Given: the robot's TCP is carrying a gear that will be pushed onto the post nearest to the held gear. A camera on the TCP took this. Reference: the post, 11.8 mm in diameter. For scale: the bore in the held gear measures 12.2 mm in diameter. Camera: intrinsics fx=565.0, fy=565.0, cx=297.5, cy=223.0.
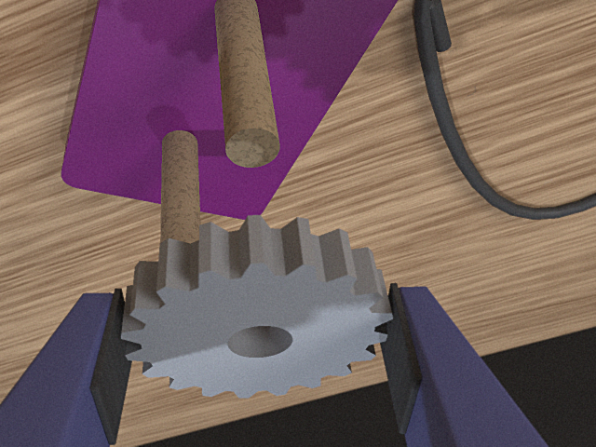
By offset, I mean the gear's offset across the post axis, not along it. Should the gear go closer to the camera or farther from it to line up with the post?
Closer
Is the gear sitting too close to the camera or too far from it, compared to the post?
Too far
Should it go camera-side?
Yes.
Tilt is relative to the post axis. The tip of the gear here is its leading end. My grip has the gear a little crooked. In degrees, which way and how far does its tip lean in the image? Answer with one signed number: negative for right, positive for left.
-2°
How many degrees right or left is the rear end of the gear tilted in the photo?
2° left.
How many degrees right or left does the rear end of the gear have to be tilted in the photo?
2° right.
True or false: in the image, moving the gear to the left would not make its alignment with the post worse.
False
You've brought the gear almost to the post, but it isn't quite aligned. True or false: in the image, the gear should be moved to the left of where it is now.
False
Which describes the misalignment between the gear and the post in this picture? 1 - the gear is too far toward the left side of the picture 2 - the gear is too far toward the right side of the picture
1
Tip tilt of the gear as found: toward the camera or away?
As found, the tip is tilted 2° away from the camera.
